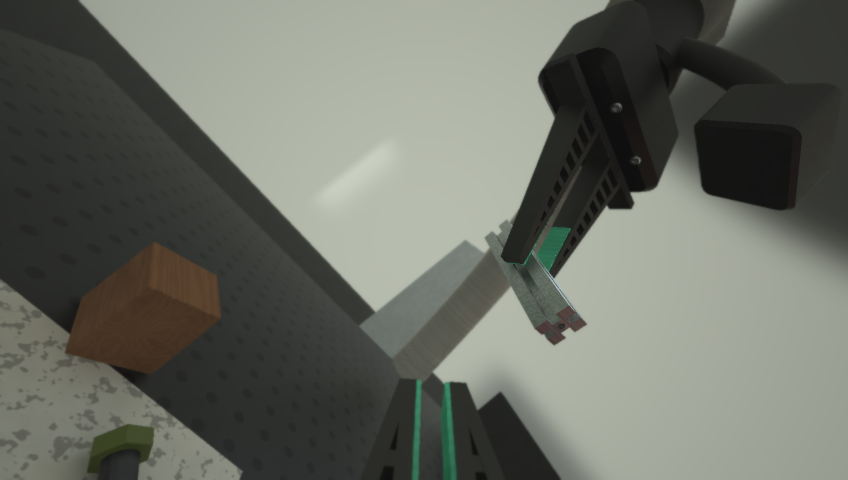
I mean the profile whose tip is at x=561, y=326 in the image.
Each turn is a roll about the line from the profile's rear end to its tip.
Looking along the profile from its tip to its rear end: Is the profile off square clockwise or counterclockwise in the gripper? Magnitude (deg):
counterclockwise, 6 deg
